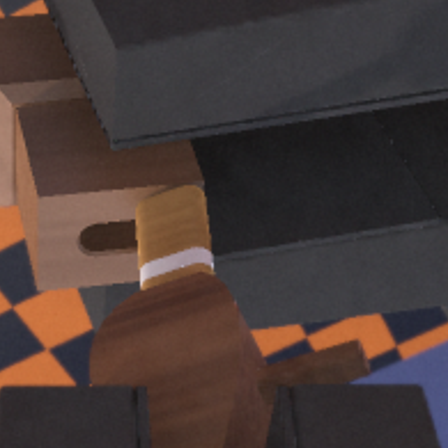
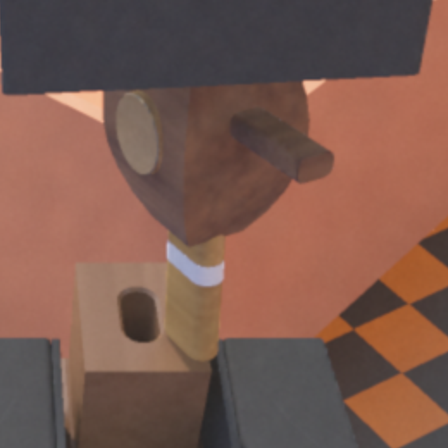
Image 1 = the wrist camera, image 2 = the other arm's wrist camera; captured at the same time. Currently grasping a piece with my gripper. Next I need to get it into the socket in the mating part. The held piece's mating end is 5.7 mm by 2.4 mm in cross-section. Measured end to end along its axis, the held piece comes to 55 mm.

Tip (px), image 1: (169, 202)
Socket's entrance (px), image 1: (119, 237)
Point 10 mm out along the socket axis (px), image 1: (143, 322)
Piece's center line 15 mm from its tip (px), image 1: (183, 342)
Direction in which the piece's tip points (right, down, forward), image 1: [-0.01, -0.78, 0.63]
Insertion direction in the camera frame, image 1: [-0.14, -0.73, 0.66]
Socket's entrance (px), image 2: (140, 314)
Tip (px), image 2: (190, 341)
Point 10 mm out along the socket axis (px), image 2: (152, 217)
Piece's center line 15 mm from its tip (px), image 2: (199, 174)
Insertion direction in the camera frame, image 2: [0.00, 0.72, 0.70]
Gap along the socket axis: 0.5 mm
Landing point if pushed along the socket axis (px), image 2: (189, 346)
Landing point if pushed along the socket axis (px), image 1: (168, 198)
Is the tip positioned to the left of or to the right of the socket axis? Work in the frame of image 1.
Right
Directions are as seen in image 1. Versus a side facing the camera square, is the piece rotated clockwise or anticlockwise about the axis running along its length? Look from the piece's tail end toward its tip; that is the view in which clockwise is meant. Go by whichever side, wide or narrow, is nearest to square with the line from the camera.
Anticlockwise
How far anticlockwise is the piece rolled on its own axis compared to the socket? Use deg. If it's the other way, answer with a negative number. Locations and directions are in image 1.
25
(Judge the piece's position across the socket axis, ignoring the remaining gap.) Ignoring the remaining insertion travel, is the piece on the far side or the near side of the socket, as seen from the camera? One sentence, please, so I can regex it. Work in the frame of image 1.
It is on the near side.
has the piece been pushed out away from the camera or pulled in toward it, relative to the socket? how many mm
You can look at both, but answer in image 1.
pulled in toward the camera, 2.4 mm
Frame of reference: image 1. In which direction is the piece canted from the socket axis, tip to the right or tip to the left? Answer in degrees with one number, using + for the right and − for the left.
8
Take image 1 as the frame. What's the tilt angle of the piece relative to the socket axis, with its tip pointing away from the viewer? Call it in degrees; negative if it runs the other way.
-1
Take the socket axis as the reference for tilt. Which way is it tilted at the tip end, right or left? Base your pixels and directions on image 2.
right
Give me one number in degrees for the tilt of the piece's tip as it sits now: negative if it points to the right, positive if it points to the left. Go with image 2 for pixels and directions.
-5°
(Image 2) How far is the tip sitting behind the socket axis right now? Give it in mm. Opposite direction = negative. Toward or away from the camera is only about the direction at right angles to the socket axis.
-3.0
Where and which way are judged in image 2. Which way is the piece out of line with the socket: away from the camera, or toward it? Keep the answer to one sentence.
It is out of line toward the camera.
